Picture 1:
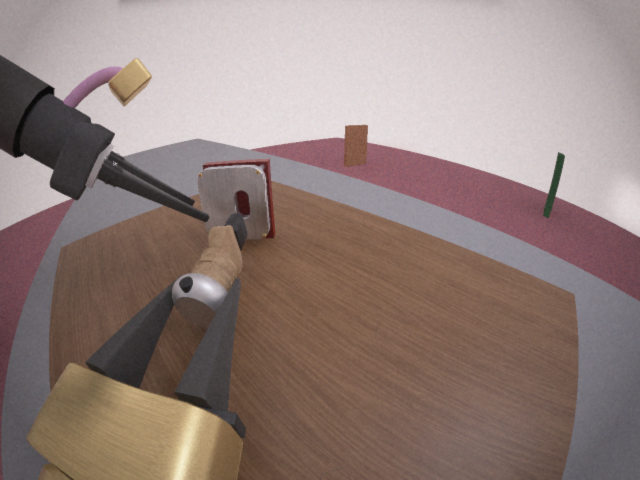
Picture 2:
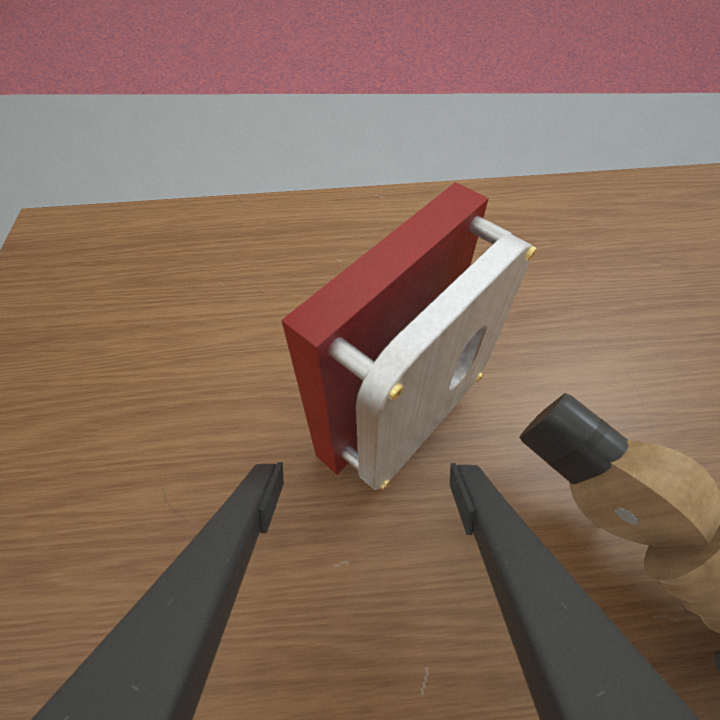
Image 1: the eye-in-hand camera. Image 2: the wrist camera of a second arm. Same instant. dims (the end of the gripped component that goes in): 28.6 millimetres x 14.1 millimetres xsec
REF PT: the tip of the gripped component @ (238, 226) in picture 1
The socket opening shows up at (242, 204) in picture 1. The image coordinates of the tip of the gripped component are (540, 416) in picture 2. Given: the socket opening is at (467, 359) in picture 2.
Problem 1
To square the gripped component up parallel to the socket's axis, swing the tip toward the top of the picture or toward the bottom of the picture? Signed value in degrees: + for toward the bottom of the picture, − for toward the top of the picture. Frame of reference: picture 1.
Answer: 7.2
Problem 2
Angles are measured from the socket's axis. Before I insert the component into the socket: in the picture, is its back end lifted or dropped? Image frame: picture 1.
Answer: Dropped
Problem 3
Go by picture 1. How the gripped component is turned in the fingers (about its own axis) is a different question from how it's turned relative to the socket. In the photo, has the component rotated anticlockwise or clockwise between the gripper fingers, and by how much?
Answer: It has rotated 4.9° anticlockwise between the fingers.
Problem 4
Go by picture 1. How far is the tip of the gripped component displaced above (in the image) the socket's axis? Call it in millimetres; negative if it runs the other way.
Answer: -9
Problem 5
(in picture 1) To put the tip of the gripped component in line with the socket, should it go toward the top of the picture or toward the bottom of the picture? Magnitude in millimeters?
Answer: up, 9 mm
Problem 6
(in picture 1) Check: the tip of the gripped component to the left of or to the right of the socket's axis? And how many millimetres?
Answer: right, 4 mm
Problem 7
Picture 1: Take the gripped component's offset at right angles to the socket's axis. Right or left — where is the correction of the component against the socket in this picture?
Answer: Left
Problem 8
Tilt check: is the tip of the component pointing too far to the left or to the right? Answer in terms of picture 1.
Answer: right
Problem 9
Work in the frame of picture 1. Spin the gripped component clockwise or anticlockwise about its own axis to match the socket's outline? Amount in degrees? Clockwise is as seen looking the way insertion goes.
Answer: clockwise, 4.7 degrees
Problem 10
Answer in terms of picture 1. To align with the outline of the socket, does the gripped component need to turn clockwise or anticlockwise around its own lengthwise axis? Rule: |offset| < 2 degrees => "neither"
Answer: clockwise
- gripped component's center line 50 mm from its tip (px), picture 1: (219, 263)
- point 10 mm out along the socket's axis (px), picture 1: (239, 208)
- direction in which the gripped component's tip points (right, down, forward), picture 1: [0.05, -0.59, 0.81]
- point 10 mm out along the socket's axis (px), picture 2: (494, 376)
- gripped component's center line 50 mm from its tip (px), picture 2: (684, 534)
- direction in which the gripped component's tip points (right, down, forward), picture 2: [-0.71, -0.64, 0.28]
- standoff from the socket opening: 28 mm
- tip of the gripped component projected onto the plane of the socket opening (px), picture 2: (468, 367)
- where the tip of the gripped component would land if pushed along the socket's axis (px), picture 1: (246, 213)
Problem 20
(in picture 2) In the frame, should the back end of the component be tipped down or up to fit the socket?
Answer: up
